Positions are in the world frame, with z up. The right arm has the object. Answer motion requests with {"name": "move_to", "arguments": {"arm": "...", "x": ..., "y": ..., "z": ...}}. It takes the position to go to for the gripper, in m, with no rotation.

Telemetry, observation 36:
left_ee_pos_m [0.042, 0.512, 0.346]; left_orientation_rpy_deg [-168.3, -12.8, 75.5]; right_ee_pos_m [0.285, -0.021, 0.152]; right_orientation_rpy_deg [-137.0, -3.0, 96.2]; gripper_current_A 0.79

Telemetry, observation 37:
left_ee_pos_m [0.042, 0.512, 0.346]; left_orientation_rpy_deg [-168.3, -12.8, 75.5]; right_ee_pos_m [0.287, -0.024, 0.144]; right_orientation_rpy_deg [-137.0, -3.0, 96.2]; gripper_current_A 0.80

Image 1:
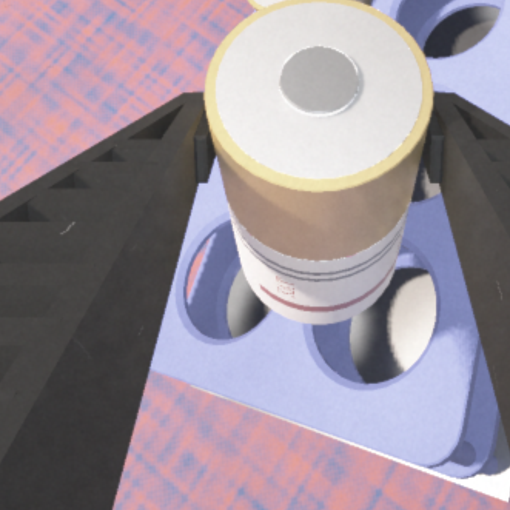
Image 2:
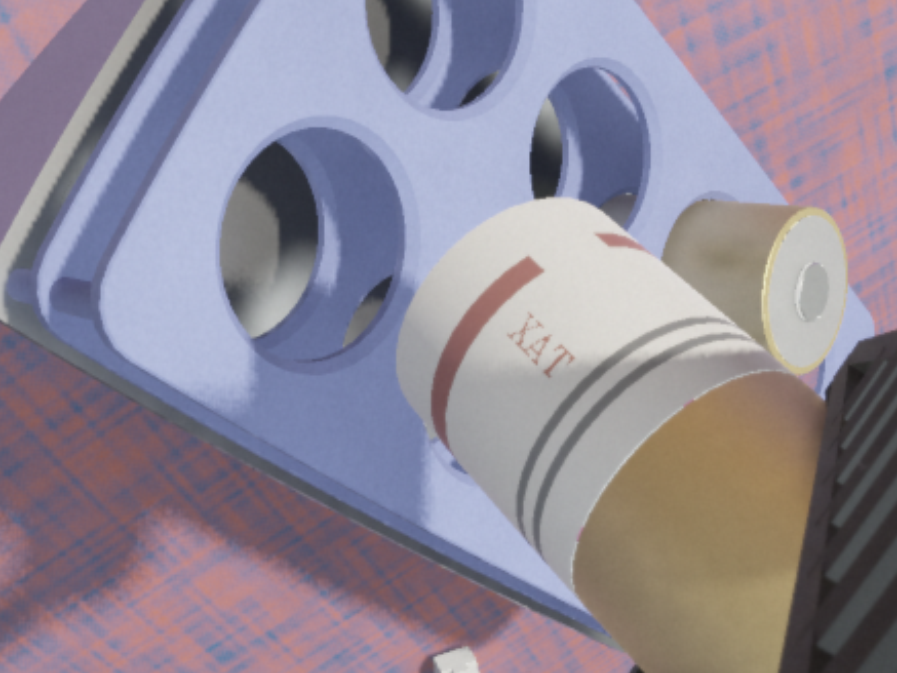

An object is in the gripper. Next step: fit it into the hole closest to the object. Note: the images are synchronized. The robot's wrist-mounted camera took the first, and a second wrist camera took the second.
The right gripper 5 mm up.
{"name": "move_to", "arguments": {"arm": "right", "x": 0.287, "y": -0.024, "z": 0.149}}
